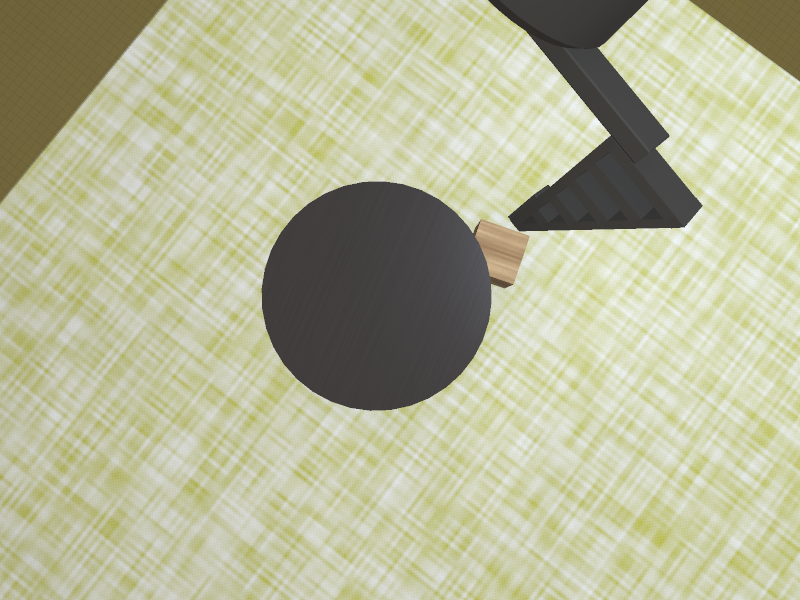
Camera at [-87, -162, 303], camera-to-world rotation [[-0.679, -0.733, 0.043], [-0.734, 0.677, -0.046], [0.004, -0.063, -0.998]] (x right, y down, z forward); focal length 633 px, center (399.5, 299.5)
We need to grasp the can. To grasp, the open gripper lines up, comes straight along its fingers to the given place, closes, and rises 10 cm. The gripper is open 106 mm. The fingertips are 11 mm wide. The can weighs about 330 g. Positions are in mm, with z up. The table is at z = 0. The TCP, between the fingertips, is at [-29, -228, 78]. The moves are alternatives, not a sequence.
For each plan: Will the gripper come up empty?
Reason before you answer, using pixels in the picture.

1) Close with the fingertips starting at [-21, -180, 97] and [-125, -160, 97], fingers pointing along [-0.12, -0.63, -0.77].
Open fingertips: [301, 154] and [471, 430]
Their height above the table: 97 mm
Way in: clear.
The fingers overlap it by 37 mm from their tips.
Width at the pads: 65 mm
Once gripped, the pads press on it head-on.
Weight: about 330 g
Center of mass: [381, 306]
The pads can hold that.
Answer: No.

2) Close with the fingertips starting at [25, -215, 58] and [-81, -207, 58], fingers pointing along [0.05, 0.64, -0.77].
Open fingertips: [304, 41] and [470, 249]
Their height above the table: 58 mm
Way in: clear.
Between the pads: nothing. They close 5 mm to the side of it.
Answer: Yes.

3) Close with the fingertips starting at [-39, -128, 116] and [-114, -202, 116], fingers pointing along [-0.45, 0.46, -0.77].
Open fingertips: [200, 297] and [558, 314]
Their height above the table: 116 mm
Way in: clear.
The fingers overlap it by 13 mm from their tips.
Width at the pads: 65 mm
Once gripped, the pads press on it head-on.
Weight: about 330 g
Center of mass: [381, 306]
The pads can hold that.
Answer: No.

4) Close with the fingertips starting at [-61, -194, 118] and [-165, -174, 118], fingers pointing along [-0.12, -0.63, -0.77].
Open fingertips: [418, 200] and [612, 510]
Their height above the table: 118 mm
Way in: a finger hits the can at [386, 210].
Answer: Yes.

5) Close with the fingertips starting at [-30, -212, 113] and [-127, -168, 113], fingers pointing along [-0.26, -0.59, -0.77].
Open fingertips: [391, 92] and [504, 424]
Their height above the table: 113 mm
Way in: clear.
The fingers overlap it by 16 mm from their tips.
Width at the pads: 60 mm
Once gripped, the pads press on it about 25° from head-on.
Weight: about 330 g
Center of mass: [381, 306]
The pads can hold that.
Answer: No.

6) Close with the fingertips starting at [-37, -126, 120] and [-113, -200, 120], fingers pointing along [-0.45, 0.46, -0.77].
Open fingertips: [188, 297] and [554, 314]
Their height above the table: 120 mm
Way in: clear.
The fingers overlap it by 7 mm from their tips.
Width at the pads: 65 mm
Once gripped, the pads press on it head-on.
Weight: about 330 g
Center of mass: [381, 306]
The pads can hold that.
Answer: No.
